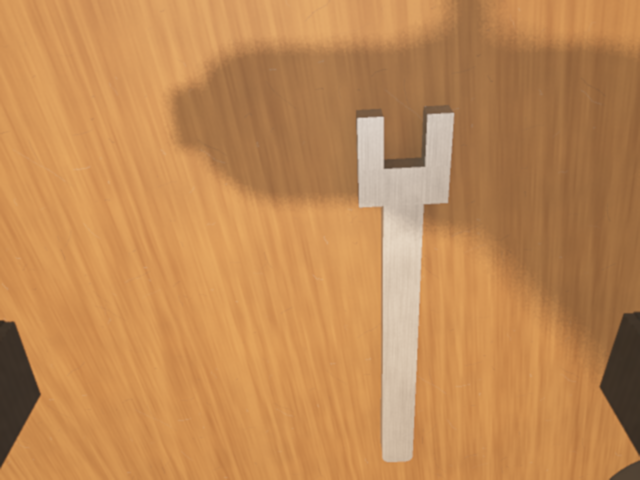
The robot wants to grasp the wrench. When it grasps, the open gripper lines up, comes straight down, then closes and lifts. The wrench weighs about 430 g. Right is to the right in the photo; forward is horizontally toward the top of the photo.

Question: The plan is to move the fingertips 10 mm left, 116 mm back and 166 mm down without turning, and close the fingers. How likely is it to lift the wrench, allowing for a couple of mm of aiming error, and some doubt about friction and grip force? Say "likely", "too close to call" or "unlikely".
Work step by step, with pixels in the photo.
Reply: Open fingertips: [198, 307] and [398, 304]
Their height above the table: 6 mm
Way in: a finger hits the wrench at [401, 322].
Answer: unlikely
